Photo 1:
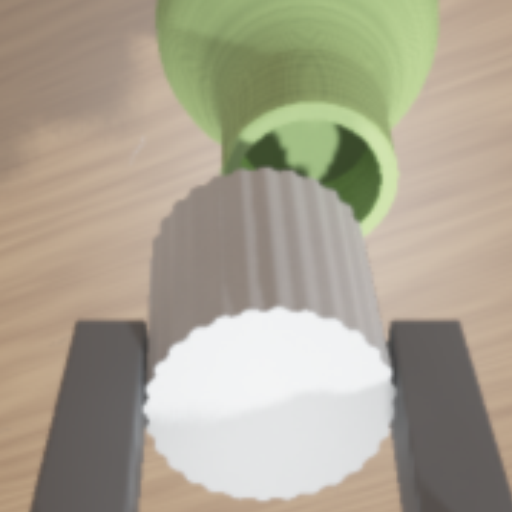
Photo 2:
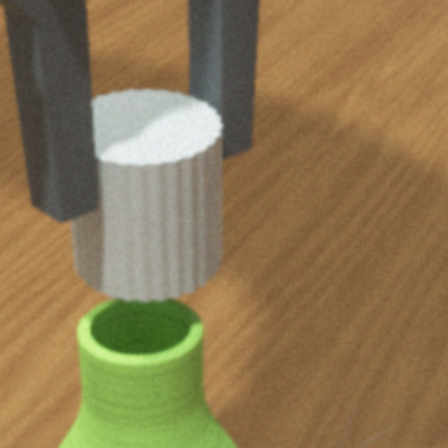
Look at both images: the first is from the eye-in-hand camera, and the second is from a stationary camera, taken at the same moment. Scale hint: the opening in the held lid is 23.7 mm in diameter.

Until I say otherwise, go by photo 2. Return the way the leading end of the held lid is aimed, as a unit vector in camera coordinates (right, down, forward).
[-0.04, 0.83, 0.56]
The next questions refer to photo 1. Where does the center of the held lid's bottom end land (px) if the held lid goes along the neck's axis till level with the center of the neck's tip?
[257, 220]
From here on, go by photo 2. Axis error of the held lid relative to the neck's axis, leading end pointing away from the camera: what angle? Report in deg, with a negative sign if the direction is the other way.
3.1
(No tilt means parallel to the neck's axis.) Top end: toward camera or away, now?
toward
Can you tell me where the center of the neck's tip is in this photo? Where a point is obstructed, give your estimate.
[140, 326]
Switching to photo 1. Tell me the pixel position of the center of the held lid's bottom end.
[258, 263]
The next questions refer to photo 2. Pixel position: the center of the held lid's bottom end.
[148, 258]
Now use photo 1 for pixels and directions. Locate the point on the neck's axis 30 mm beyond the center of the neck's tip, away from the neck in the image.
[321, 335]
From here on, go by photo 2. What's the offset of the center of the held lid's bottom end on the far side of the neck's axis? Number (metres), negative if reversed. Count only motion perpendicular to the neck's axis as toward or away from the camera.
0.0084
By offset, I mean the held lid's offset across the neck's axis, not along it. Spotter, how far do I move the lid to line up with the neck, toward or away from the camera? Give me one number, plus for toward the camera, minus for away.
+8.4 mm
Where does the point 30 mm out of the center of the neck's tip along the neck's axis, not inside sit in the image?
[134, 182]
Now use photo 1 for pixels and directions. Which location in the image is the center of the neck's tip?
[309, 184]
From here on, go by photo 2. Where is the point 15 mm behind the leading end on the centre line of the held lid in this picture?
[145, 189]
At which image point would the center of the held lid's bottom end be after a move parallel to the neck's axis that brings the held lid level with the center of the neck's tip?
[149, 301]
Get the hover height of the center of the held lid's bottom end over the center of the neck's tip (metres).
0.0095
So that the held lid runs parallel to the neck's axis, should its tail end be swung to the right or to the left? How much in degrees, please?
0.0°
